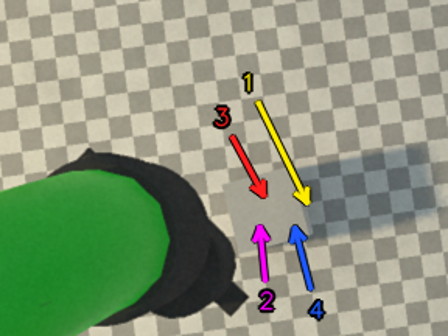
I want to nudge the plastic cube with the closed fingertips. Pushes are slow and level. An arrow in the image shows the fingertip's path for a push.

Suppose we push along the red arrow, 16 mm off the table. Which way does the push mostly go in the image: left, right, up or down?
down

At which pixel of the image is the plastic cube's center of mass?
(268, 209)

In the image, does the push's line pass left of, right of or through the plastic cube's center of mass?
Through it

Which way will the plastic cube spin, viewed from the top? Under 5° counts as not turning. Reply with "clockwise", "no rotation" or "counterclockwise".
no rotation
